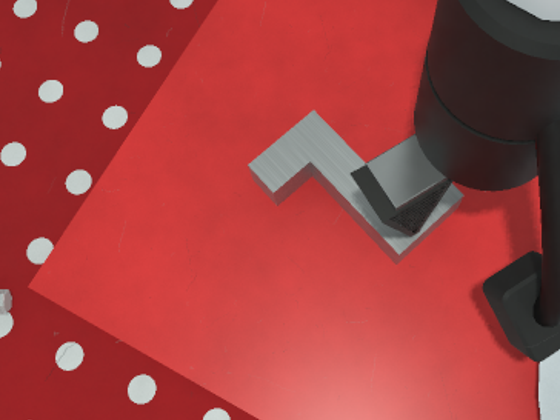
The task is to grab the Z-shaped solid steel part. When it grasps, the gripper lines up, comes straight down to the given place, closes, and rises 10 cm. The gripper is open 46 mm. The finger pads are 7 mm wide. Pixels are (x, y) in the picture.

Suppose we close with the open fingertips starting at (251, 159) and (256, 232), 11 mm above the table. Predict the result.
A finger catches its edge, and pushes it aside.
